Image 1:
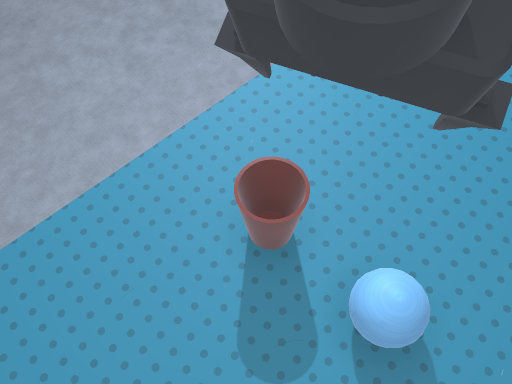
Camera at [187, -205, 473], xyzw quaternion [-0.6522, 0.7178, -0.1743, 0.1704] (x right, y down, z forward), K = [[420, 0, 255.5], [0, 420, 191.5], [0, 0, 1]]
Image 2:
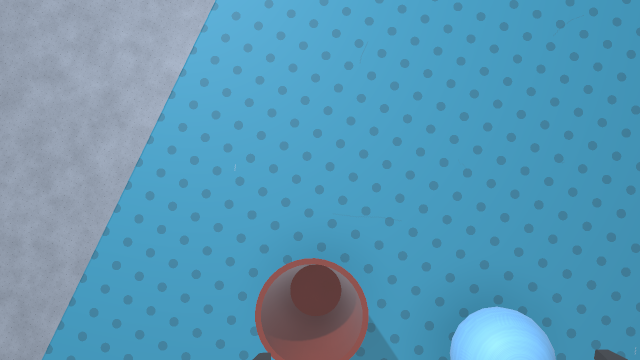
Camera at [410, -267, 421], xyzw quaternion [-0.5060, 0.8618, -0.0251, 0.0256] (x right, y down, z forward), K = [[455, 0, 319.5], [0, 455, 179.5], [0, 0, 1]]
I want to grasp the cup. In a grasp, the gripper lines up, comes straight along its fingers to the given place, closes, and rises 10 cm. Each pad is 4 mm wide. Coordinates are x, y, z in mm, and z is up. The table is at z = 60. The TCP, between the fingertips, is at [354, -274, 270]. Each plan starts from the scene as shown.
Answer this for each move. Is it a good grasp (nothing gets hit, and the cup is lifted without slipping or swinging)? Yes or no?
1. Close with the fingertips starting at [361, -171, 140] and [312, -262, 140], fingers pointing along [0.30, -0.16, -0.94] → No
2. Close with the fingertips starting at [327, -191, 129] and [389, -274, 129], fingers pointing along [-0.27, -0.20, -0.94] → Yes
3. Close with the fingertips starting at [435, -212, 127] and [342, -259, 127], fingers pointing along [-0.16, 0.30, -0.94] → No
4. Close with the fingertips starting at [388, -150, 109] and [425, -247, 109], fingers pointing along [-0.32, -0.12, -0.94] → No
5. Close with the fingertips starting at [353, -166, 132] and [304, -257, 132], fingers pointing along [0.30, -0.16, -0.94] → No
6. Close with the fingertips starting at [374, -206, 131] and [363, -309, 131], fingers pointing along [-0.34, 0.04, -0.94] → No
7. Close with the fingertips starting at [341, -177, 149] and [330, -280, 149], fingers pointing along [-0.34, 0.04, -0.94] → No
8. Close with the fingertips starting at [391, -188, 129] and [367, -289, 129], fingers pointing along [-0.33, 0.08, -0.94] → No
